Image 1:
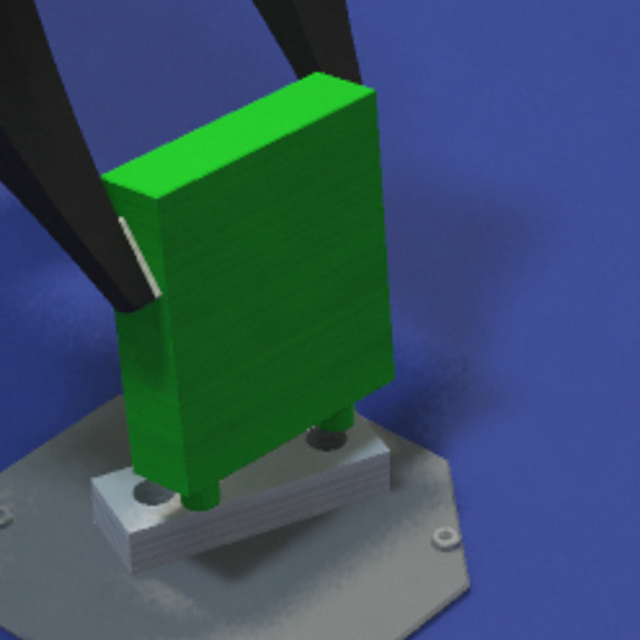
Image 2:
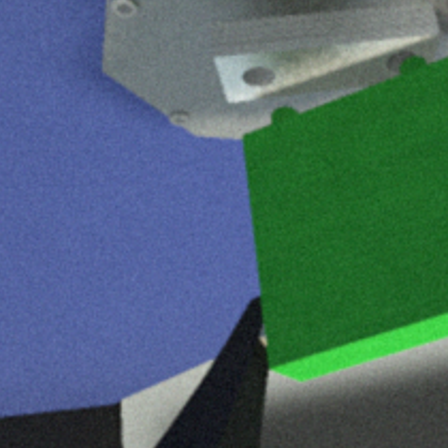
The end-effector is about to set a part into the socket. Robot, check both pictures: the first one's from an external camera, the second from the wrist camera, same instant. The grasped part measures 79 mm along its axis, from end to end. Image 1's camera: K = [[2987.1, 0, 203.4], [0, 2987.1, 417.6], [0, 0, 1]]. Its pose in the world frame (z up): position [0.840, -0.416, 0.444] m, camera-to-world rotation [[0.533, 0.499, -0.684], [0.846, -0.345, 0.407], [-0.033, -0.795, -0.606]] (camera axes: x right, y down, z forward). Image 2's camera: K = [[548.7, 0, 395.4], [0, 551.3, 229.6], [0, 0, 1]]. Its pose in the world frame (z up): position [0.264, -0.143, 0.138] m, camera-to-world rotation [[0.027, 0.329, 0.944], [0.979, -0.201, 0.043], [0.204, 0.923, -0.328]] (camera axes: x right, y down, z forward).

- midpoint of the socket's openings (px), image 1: (240, 464)
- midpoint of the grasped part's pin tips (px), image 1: (270, 462)
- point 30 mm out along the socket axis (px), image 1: (237, 354)
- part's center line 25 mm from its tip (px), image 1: (261, 362)
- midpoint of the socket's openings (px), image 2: (331, 69)
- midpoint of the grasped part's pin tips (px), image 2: (347, 90)
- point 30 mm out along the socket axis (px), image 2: (349, 159)
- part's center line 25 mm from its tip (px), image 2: (363, 156)
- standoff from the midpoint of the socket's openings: 3.5 mm
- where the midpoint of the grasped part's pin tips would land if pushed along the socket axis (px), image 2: (345, 80)
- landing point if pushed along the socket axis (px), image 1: (270, 475)
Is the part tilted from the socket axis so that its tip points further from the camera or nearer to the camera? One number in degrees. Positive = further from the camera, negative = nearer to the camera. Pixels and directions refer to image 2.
8
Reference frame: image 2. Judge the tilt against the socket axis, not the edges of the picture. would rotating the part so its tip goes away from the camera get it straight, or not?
no
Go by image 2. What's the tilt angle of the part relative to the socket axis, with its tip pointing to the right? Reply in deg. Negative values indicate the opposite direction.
-1
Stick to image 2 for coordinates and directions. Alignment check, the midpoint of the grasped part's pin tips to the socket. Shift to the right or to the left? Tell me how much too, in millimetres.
3.3 mm left
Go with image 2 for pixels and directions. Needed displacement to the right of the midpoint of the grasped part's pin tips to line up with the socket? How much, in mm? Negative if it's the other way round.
-3.3
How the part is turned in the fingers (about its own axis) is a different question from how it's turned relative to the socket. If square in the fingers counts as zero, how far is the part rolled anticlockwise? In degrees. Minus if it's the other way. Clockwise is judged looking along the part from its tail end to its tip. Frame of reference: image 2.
-6
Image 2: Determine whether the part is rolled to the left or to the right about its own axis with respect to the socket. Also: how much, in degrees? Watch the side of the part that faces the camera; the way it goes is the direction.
20° left
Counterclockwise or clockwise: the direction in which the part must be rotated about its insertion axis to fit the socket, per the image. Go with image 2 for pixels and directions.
clockwise
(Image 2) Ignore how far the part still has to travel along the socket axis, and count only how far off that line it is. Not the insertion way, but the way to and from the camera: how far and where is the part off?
6.8 mm too far from the camera
